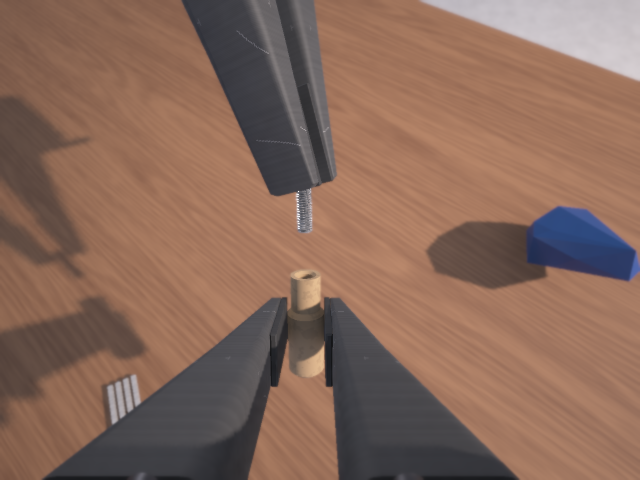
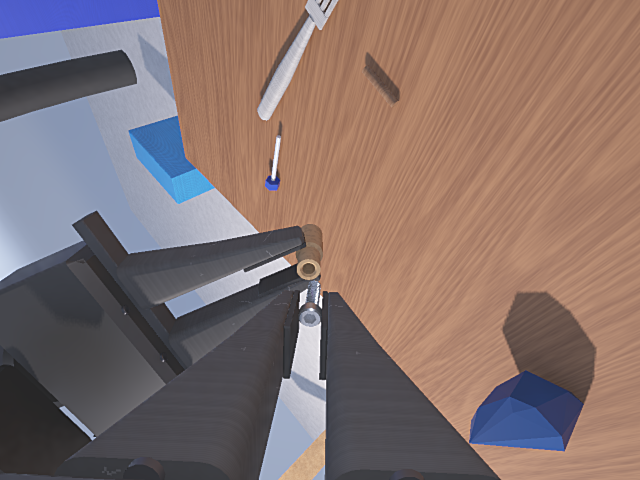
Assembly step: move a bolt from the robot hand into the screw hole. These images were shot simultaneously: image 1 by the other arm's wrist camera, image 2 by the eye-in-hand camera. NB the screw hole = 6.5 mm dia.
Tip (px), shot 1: (304, 230)
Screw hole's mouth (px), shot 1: (305, 274)
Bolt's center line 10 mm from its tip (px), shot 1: (304, 205)
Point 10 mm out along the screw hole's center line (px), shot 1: (305, 250)
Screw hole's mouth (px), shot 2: (308, 269)
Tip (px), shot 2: (314, 285)
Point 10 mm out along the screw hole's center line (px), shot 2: (308, 280)
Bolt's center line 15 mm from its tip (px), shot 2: (311, 306)
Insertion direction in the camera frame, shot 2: [-0.01, -0.43, 0.90]
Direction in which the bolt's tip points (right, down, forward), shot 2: [0.07, -0.45, 0.89]
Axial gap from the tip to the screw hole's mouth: 16.8 mm
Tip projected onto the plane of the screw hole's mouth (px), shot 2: (314, 267)
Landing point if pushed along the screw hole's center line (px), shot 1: (305, 271)
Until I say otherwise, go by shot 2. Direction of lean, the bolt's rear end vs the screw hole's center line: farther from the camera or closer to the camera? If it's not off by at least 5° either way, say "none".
none
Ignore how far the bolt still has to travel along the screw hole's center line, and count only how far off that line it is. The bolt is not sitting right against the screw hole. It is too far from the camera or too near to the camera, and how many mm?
Too near to the camera, by 1.6 mm.
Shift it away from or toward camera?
Away
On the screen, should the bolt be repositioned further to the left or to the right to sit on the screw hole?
It should be repositioned further to the left.
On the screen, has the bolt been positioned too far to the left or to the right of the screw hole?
It has been positioned too far to the right.
